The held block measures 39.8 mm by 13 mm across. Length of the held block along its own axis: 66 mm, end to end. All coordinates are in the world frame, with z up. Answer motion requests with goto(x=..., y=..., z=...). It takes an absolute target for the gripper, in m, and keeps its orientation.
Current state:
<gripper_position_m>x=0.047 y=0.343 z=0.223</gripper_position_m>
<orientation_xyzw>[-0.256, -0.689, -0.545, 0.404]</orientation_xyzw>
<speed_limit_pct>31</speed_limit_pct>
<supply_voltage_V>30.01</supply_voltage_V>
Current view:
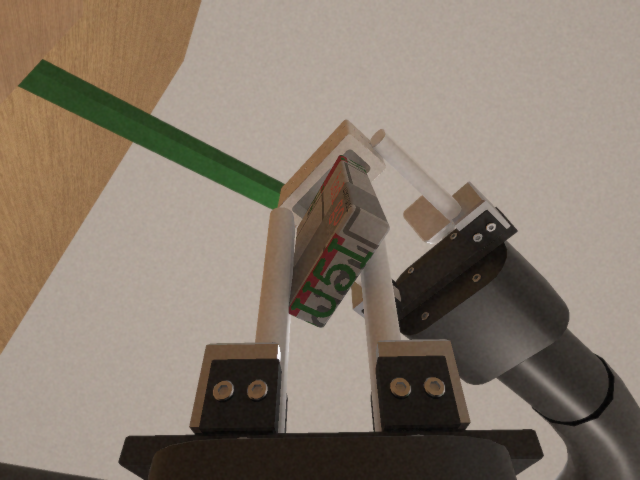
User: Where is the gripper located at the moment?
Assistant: x=0.047 y=0.343 z=0.223
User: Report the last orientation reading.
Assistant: [-0.256, -0.689, -0.545, 0.404]
